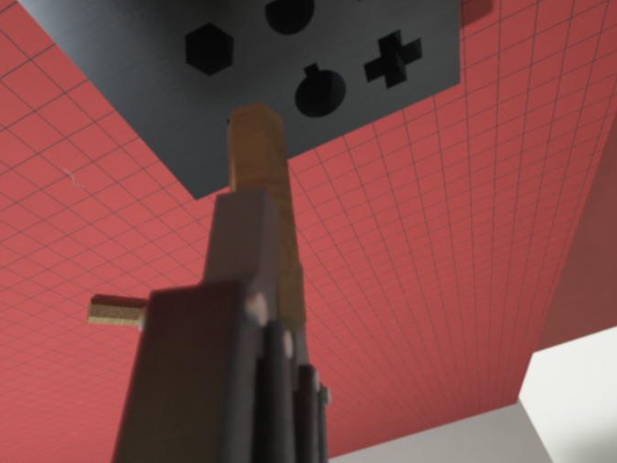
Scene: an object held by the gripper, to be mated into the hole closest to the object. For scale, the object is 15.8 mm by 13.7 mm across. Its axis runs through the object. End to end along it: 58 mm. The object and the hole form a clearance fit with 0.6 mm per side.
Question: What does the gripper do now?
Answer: Swing the object's tail end 7° right and 7° toward the camera, pivoting on its tip. Twist it 6° counterclockwise, as seen from its tail end. Move the object 7.9 mm left and 3.4 mm toward the camera. Then guide it straight in.
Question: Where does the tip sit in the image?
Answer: [254, 124]
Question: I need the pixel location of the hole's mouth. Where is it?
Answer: [209, 50]
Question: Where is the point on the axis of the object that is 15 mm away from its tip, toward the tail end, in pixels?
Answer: [257, 167]
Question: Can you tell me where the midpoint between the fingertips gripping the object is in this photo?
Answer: [265, 236]
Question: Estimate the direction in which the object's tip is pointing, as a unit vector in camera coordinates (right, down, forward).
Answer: [-0.09, -0.89, 0.45]
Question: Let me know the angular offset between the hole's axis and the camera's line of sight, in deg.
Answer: 28°
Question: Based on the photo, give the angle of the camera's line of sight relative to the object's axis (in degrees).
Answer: 44°
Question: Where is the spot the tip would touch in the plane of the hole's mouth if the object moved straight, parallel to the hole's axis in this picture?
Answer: [236, 55]
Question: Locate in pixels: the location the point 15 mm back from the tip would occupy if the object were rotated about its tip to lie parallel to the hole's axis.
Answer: [264, 161]
